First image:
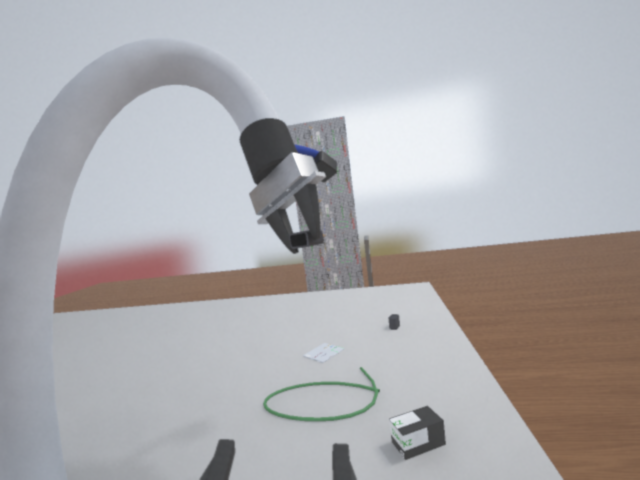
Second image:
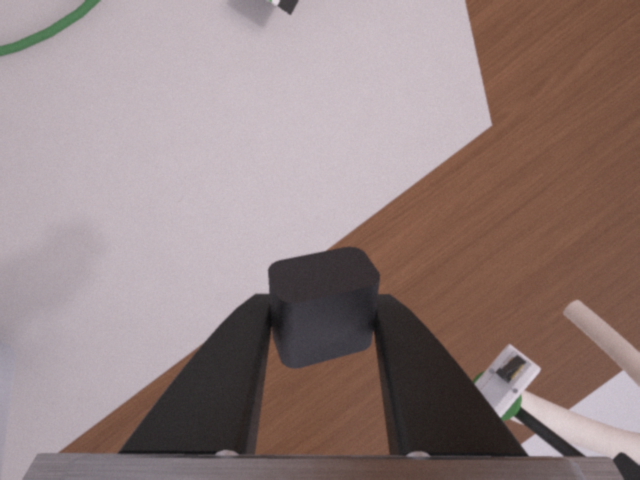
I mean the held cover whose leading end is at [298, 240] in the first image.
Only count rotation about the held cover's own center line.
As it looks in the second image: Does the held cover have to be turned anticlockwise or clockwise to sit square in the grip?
Clockwise
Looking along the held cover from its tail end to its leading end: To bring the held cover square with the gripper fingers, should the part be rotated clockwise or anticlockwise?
Clockwise
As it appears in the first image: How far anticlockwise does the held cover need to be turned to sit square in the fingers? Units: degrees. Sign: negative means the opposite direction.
20
